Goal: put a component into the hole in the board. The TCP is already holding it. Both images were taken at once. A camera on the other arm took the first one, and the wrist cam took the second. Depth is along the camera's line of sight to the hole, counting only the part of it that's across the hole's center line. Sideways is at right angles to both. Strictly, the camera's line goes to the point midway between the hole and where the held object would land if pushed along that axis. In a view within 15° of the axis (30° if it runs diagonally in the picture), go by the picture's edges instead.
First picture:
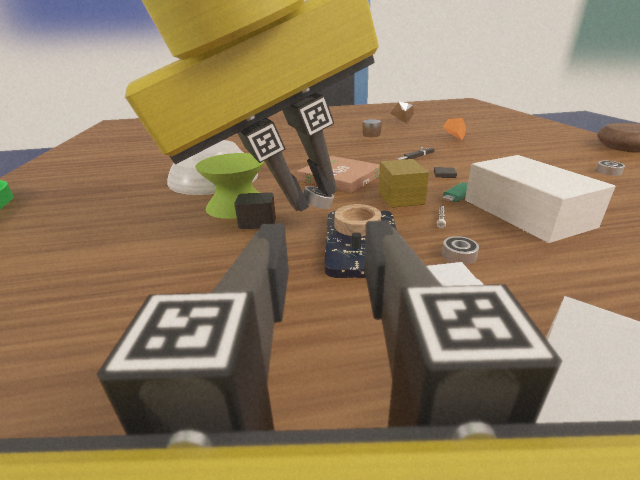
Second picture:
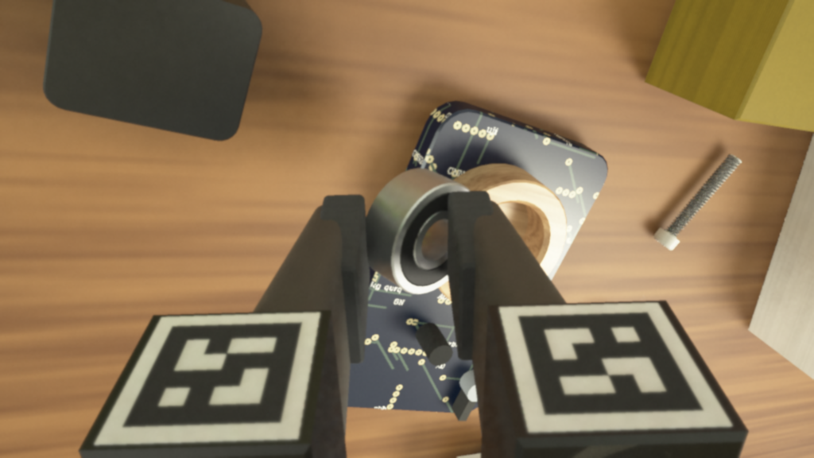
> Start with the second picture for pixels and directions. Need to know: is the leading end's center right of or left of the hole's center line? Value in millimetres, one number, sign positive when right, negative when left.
-10.8
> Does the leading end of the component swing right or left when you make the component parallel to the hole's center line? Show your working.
Leading end at [407, 223]
10 mm back along its center line: [446, 244]
If it were straight, that would be at [427, 250]
The difference has a component of 17.4 px right
At about 5.92 px/mm, that's 17.4 / 5.92 = 2.9 mm
Its back end leans asin(2.9 / 10) = 17° that way, so its leading end points left
Answer: Right
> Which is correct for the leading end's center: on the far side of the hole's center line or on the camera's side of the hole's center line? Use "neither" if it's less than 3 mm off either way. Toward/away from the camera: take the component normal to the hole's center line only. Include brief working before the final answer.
The second picture: leading end at [407, 223], hole at [502, 249]
The first picture: leading end at [316, 202], hole at [357, 213]
Let g be the gap along the axis, d the offset away from the second picture's camera, and s the offset to the right in the second picture
s ≈ -10.8 mm
In the second picture it looks -15.2 mm out along the axis: 0.68 g + 0.73 d + 0.04 s = -15.2
In the first picture it looks 7.1 mm out along the axis: 0.9 g - 0.2 d + 0.38 s = 7.1
Solving: g = 6.6 mm, d = -26.4 mm
Answer: Camera's side
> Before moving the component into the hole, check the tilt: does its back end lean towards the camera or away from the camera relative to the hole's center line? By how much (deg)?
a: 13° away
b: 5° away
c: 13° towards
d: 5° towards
a
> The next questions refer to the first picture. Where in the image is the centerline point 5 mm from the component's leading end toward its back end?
[318, 195]
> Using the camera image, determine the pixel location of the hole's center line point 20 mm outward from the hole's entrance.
[358, 185]
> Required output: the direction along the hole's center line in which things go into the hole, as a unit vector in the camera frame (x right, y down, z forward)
[0.03, 0.86, 0.50]
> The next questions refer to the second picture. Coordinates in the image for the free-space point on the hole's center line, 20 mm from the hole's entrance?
[553, 302]
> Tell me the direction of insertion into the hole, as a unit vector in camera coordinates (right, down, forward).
[-0.35, -0.47, 0.81]
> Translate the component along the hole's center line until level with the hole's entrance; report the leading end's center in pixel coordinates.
[394, 206]
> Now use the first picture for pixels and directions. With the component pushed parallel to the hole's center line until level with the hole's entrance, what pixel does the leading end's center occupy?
[316, 211]
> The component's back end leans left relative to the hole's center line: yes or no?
No
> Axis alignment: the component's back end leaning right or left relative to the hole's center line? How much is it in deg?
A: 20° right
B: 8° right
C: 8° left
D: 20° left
A
